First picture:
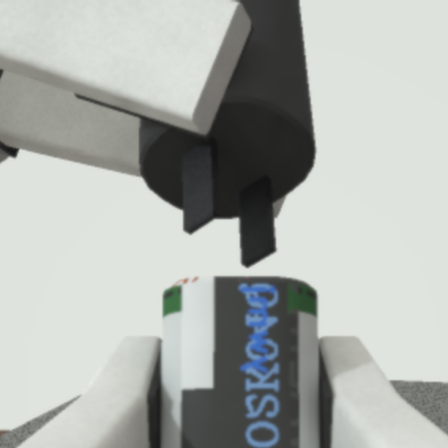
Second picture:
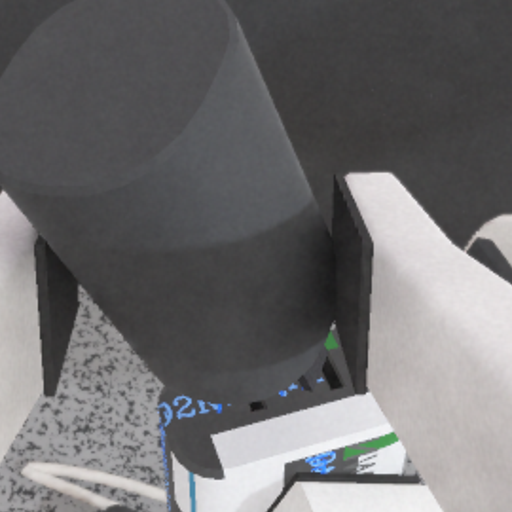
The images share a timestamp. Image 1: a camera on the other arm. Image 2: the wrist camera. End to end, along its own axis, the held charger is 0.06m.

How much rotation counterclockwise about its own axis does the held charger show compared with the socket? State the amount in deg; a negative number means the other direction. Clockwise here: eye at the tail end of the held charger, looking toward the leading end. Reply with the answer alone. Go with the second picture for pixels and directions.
-42.9

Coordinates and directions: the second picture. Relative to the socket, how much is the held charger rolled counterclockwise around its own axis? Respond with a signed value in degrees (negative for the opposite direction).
-42.9

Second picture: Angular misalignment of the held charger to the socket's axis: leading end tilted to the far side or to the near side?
far side

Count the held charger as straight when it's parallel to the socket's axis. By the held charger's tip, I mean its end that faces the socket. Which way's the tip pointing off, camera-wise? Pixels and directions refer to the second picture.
Away from the camera.

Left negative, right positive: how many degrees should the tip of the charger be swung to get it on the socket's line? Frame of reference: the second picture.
-17.4°

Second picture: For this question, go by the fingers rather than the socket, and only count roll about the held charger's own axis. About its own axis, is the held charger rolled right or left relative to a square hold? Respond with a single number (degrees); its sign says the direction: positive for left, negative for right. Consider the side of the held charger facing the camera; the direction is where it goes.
24.4

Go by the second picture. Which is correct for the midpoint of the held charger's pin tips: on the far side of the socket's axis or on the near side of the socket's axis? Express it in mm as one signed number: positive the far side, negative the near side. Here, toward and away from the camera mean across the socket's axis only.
-5

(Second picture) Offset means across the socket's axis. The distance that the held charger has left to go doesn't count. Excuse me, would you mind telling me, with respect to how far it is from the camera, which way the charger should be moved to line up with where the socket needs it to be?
Farther from the camera
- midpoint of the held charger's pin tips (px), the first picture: (231, 243)
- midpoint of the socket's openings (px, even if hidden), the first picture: (256, 304)
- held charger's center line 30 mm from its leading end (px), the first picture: (224, 100)
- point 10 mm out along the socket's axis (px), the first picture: (256, 238)
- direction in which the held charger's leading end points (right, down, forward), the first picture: [0.04, 0.88, -0.46]
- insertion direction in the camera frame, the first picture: [0.00, 0.99, -0.13]
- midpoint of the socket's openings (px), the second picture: (290, 380)
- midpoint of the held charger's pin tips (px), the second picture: (275, 362)
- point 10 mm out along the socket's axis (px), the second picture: (292, 338)
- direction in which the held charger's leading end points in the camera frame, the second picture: [0.34, 0.58, 0.74]
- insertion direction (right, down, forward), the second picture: [0.03, 0.73, 0.68]
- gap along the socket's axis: 10 mm
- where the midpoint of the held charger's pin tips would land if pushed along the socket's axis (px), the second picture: (274, 406)
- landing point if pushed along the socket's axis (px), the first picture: (231, 310)

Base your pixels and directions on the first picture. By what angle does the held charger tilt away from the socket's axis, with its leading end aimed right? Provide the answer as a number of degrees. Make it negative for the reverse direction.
2.5

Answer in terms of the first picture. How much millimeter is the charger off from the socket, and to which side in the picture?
4 mm to the left

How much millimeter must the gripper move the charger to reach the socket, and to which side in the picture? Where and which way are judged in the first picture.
4 mm to the right
